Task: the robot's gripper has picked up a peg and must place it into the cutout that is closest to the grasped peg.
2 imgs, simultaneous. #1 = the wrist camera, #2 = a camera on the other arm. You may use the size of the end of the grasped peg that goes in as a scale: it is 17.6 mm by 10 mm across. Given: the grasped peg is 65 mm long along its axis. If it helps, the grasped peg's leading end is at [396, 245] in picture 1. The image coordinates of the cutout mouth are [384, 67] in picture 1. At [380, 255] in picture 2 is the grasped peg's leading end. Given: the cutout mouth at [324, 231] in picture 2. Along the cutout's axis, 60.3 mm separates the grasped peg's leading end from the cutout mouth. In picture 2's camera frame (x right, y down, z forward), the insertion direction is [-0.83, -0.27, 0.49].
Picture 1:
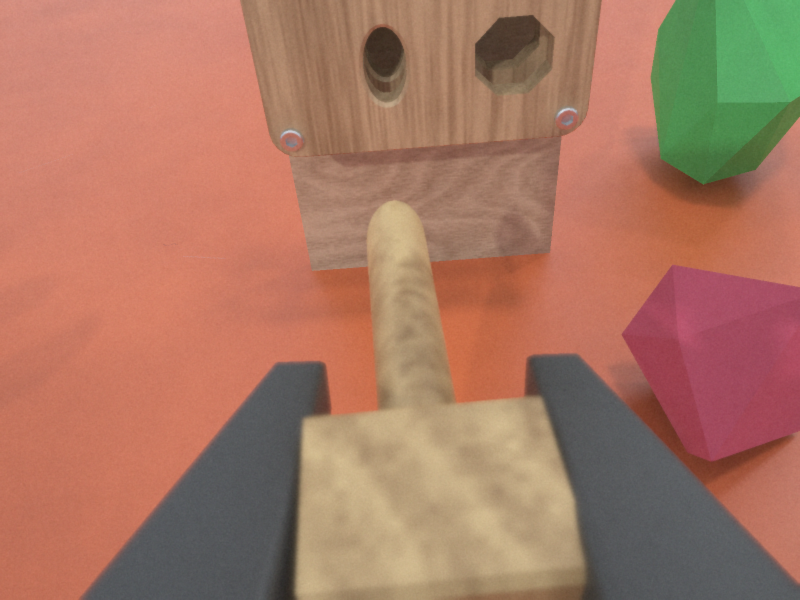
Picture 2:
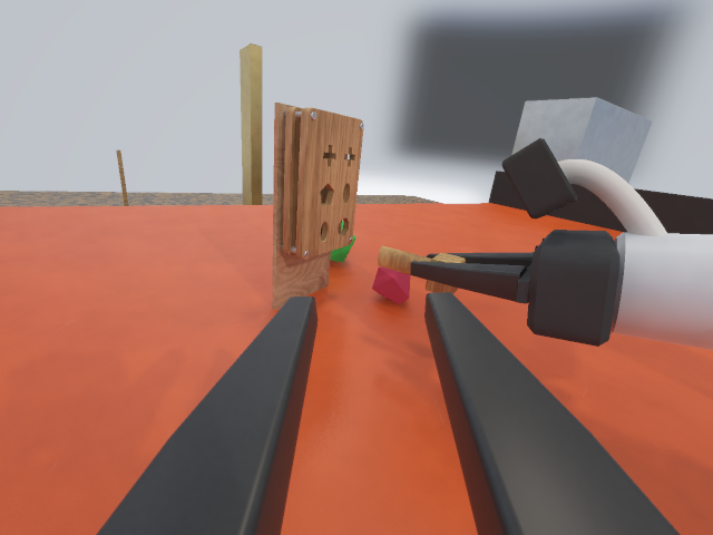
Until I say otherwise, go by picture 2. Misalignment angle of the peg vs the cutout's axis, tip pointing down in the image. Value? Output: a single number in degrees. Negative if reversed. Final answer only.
1
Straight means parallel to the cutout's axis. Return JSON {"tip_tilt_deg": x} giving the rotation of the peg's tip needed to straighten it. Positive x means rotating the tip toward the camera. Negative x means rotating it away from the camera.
{"tip_tilt_deg": -2}
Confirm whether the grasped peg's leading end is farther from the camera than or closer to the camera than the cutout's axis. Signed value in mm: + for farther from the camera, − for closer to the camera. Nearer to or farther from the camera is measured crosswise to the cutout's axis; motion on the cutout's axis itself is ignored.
2.7
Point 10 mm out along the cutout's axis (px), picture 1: [385, 84]
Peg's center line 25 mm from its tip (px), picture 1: [409, 349]
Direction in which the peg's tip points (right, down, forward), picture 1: [-0.08, -0.65, 0.76]
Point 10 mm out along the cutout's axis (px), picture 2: [333, 234]
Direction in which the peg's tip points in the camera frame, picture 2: [-0.85, -0.26, 0.45]
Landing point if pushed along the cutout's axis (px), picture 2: [324, 239]
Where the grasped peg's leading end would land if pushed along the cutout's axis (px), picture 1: [389, 97]
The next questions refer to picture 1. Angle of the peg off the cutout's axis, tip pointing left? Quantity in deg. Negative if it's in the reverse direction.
3
